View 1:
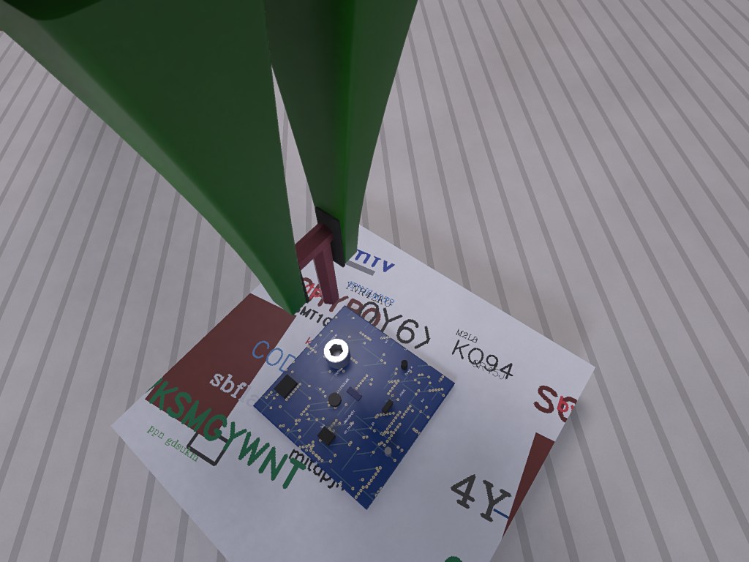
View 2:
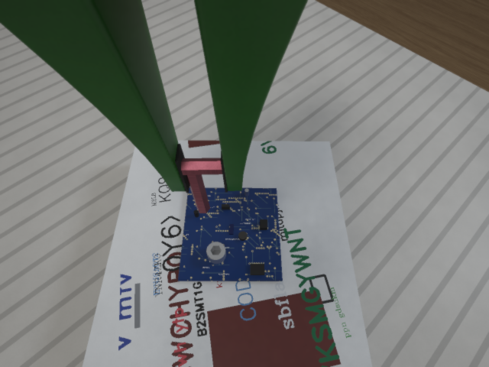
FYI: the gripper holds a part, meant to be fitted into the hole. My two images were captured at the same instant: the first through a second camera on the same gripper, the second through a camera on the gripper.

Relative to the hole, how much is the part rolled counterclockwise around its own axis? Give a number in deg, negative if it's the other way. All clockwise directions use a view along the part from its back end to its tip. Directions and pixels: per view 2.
0
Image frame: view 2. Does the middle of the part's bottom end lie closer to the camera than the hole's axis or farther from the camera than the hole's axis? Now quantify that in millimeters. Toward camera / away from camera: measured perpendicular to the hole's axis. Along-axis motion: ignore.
Farther, 4.2 mm
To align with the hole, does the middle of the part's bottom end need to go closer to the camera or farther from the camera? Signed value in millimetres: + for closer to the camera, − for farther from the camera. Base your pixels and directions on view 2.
4.2
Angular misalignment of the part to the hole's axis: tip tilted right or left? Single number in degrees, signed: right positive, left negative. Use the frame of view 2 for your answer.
2
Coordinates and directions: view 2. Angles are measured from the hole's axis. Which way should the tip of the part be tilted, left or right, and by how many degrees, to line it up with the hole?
Left, 2 degrees
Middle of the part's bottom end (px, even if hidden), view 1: [330, 297]
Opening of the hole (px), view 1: [336, 350]
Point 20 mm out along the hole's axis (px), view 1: [330, 333]
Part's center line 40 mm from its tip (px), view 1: [317, 231]
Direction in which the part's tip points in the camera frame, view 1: [0.02, 0.53, 0.85]
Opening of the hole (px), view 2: [215, 250]
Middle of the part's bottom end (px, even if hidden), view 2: [203, 208]
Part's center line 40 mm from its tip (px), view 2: [189, 162]
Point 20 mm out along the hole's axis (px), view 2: [213, 239]
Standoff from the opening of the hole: 53.9 mm
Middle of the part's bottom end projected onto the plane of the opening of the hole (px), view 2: [211, 245]
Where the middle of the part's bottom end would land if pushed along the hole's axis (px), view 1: [345, 350]
